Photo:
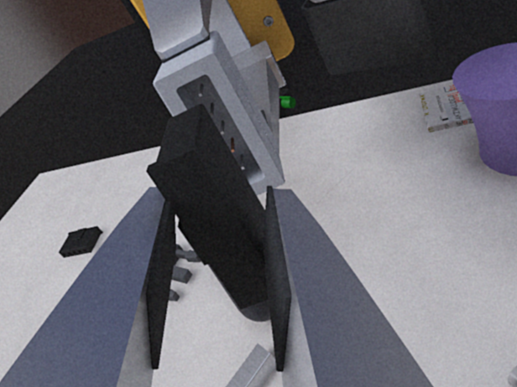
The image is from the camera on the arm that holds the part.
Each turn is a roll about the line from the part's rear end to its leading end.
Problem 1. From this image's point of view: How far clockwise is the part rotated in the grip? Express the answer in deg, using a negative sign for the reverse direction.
-28.5
